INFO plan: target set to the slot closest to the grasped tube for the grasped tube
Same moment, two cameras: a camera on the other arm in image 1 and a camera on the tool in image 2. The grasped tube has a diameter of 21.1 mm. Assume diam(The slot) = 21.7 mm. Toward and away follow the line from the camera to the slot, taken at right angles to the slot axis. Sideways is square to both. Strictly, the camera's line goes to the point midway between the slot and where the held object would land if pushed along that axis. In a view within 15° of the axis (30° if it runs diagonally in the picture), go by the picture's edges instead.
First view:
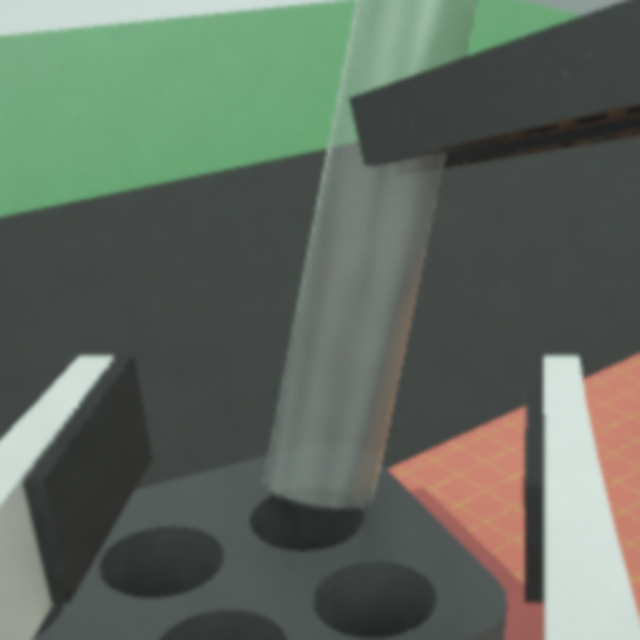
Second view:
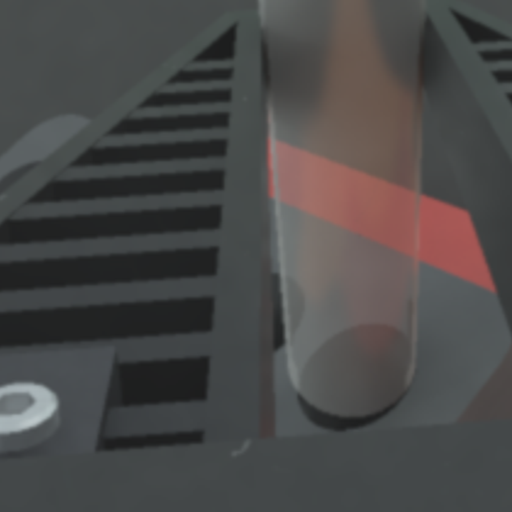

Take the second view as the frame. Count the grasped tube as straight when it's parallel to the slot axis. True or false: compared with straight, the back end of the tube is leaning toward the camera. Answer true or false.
true
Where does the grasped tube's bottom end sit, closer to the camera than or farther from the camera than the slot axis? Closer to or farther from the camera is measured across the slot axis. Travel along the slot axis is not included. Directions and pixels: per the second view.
Closer
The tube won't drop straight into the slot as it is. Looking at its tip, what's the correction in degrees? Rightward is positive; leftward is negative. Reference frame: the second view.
+17.2°
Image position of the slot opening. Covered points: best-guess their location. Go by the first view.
[307, 517]
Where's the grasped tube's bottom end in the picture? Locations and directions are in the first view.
[317, 495]
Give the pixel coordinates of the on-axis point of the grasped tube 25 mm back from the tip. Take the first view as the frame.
[343, 369]
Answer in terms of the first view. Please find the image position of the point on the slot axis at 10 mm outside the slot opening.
[306, 474]
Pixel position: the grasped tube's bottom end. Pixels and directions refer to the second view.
[351, 364]
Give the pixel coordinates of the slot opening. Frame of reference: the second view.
[356, 375]
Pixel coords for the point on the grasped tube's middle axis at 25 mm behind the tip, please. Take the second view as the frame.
[349, 267]
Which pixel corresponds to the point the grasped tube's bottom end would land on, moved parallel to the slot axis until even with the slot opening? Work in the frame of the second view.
[362, 381]
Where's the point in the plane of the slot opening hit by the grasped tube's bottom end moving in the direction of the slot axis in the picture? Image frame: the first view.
[317, 516]
